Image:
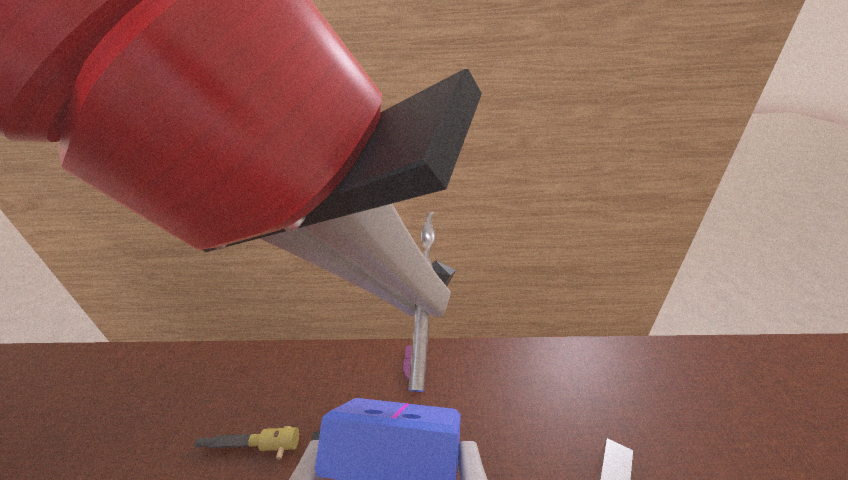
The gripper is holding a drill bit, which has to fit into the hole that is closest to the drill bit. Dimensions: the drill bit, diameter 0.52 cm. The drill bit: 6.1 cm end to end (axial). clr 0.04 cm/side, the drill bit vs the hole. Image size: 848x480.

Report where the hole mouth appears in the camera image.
x=411, y=416

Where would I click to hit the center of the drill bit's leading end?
x=416, y=391

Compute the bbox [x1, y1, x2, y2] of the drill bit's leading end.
[409, 390, 422, 391]

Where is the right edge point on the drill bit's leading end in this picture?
x=422, y=391

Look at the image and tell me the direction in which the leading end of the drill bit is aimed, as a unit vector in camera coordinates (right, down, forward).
[-0.07, 0.94, -0.34]

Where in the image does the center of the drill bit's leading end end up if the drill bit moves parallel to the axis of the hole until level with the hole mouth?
x=414, y=415

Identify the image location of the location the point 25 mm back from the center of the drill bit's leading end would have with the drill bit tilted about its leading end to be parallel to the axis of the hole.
x=422, y=310

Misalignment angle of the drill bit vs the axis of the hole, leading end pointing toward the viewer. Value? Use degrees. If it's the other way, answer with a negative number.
4

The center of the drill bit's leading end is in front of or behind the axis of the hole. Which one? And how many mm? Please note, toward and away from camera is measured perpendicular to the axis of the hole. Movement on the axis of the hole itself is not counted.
1.0 mm behind

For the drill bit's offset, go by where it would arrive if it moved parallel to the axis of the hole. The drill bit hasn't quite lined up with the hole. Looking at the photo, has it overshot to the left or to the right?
It has overshot to the right.

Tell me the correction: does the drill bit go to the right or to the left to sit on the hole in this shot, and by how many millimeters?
To the left, 0.8 millimeters
